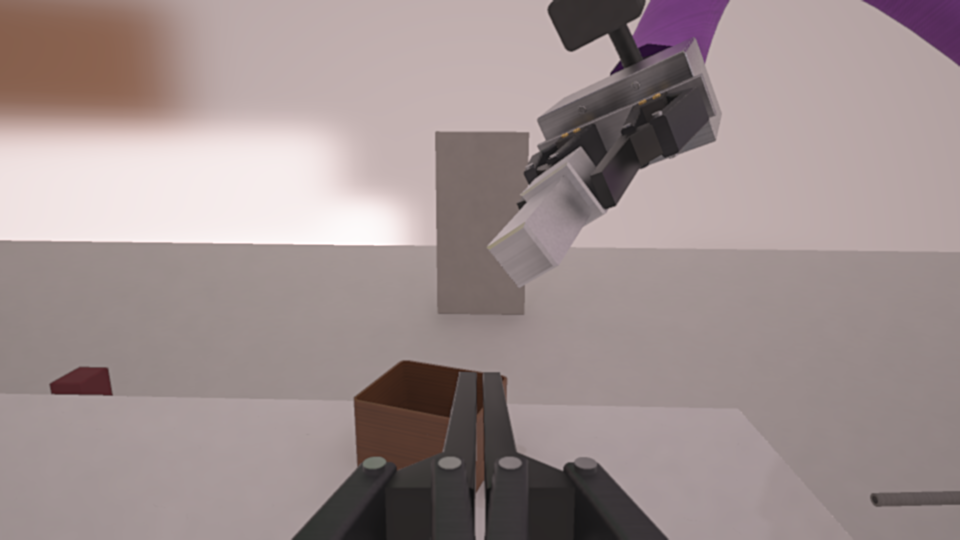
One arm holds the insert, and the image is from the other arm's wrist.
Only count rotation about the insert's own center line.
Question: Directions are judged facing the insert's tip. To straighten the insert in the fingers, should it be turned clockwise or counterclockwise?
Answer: clockwise
